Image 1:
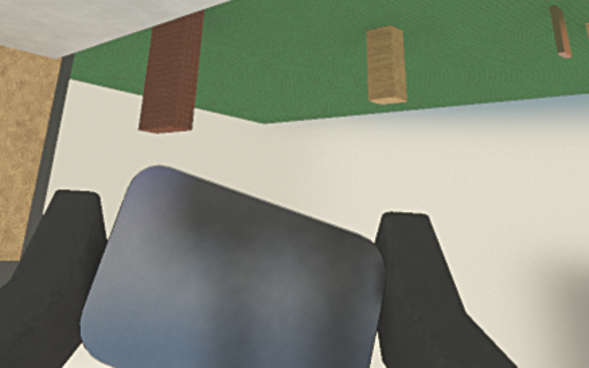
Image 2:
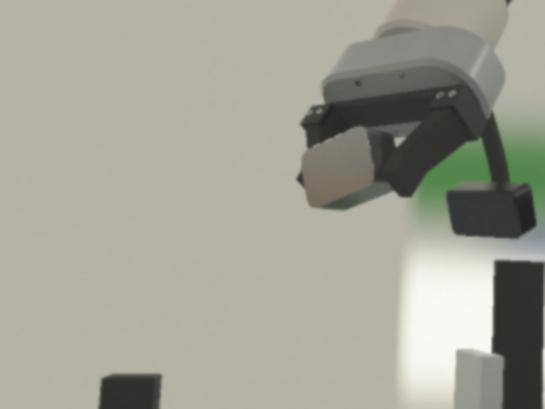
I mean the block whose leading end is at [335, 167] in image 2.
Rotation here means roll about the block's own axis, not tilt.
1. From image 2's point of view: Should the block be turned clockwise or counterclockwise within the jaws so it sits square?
Clockwise

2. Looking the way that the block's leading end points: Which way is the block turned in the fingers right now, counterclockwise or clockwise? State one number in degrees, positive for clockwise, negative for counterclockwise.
15

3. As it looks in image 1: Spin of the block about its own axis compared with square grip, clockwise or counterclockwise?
Clockwise
